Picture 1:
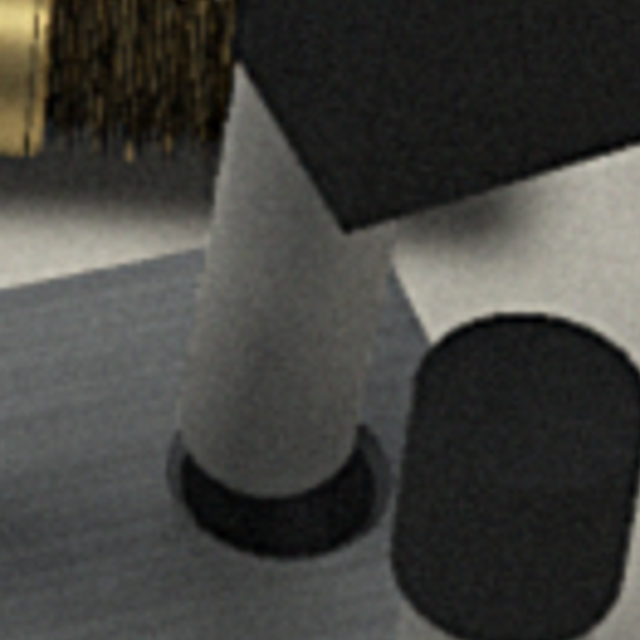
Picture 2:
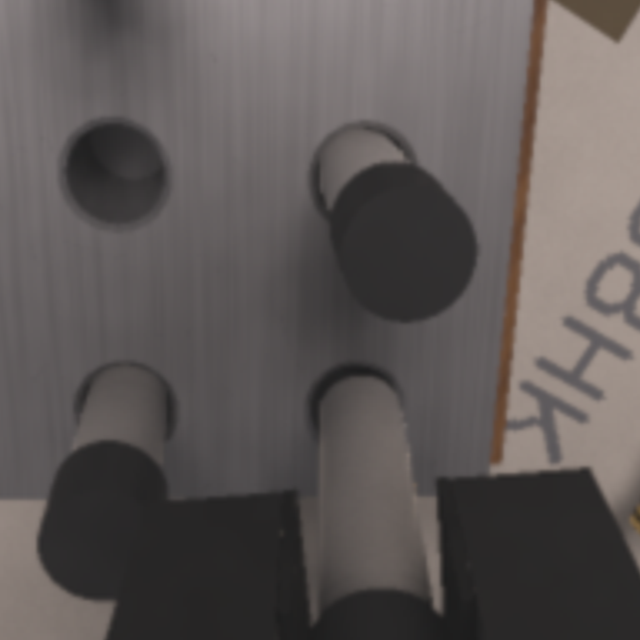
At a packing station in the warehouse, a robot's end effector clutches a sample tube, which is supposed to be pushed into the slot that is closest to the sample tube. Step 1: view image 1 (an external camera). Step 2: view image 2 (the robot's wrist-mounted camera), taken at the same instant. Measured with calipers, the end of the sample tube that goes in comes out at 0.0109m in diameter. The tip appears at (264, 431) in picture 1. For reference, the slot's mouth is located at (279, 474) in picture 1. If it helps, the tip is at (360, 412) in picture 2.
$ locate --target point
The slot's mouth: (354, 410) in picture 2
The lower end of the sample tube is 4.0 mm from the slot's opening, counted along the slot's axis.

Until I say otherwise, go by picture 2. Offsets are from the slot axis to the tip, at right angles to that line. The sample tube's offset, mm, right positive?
1 mm

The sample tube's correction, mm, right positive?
-1 mm

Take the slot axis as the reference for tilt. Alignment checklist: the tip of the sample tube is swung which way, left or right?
right

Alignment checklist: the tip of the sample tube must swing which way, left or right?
left
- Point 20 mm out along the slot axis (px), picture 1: (307, 251)
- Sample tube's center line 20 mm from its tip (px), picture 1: (304, 223)
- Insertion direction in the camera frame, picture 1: [-0.03, 0.71, 0.70]
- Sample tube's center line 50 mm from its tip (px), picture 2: (375, 606)
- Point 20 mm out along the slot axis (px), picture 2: (371, 469)
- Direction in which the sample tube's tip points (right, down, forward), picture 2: [0.00, -0.45, 0.89]
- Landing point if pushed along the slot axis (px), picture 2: (357, 401)
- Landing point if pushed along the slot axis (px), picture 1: (259, 475)
